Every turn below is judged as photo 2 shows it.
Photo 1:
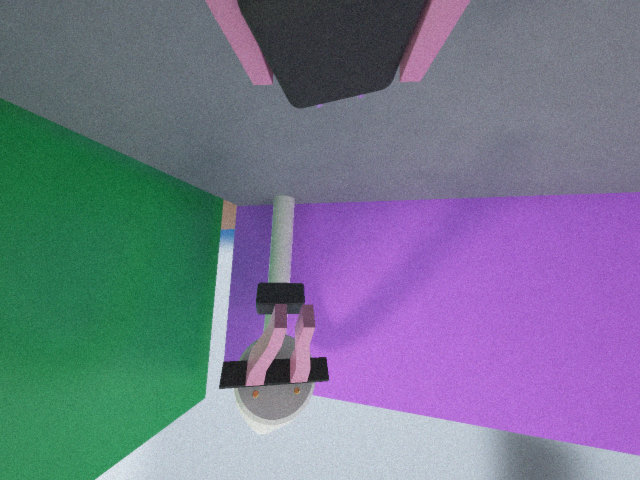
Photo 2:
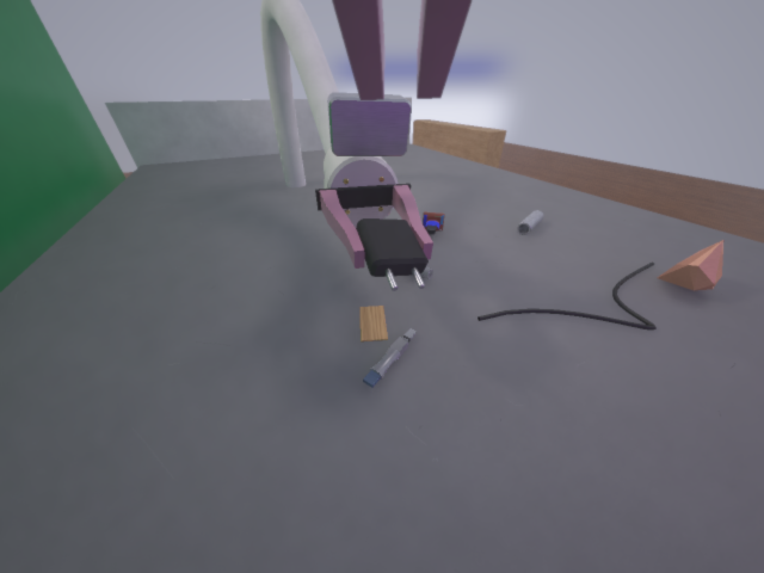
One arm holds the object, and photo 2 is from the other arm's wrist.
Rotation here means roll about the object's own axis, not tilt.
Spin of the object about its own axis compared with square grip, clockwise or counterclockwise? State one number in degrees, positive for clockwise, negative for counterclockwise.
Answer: 10
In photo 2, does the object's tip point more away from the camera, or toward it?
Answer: toward
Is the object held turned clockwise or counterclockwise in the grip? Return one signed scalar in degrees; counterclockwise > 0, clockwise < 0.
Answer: -10
